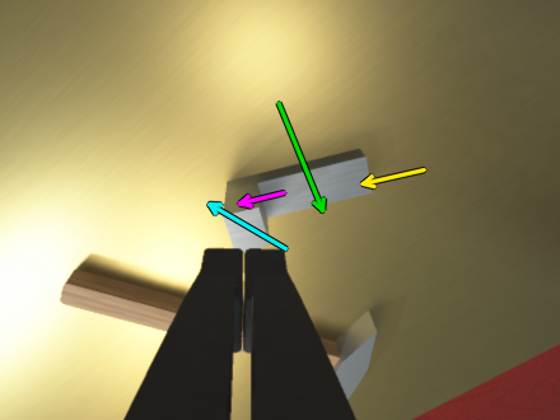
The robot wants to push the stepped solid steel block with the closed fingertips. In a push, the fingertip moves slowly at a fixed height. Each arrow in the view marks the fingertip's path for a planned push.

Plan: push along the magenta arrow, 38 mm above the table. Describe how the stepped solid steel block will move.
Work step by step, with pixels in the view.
The push goes from (284, 192) to (240, 203).
In the view, it goes mostly left.
The center of mass is at (281, 196). Projected to the push's height, it's at (284, 211).
The push's line passes above the center of mass.
Pushing left, above the center of mass, turns it counterclockwise.
Answer: It slides, and turns counterclockwise by about 10° (seen from above).
